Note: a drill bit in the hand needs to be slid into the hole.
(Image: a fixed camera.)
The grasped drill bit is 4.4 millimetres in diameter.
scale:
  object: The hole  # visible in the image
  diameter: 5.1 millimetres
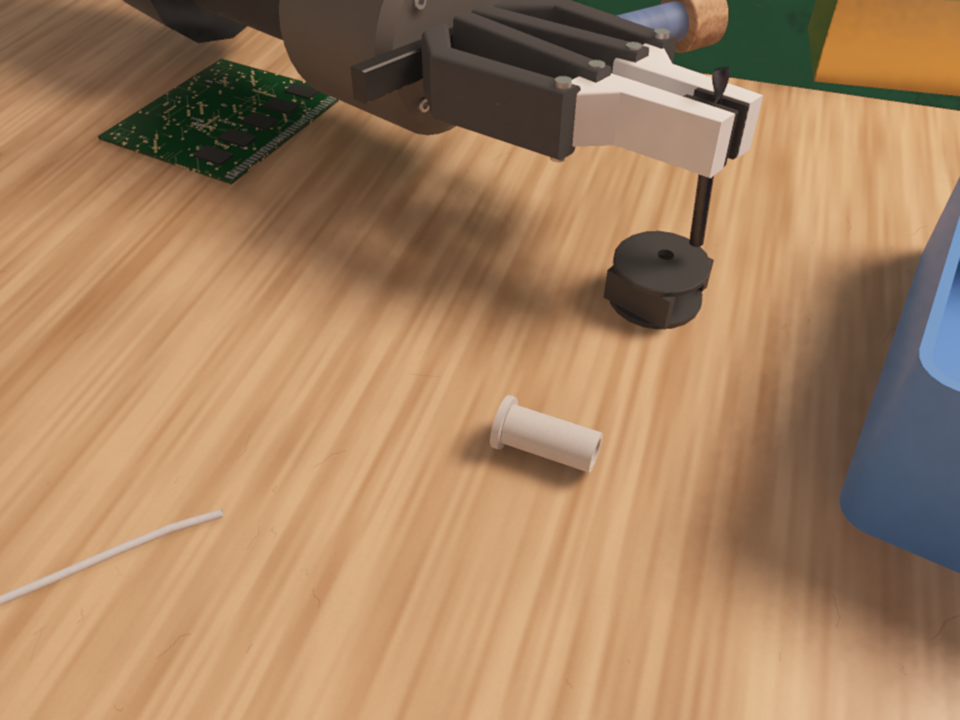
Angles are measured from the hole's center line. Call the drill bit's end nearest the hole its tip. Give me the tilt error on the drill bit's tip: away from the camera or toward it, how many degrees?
Toward the camera, 4°
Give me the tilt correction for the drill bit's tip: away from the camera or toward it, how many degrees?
Away from the camera, 4°
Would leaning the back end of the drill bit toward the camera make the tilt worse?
No
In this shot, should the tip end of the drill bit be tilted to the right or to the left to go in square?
It should be tilted to the left.
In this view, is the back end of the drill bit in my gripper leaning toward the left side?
Yes
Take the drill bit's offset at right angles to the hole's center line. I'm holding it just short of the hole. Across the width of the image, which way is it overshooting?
To the right.
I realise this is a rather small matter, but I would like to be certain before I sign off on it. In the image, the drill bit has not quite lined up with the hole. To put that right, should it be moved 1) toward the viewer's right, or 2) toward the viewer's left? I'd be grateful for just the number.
2
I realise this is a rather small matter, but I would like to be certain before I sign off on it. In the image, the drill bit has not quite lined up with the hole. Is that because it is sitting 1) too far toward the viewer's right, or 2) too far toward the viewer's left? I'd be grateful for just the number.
1
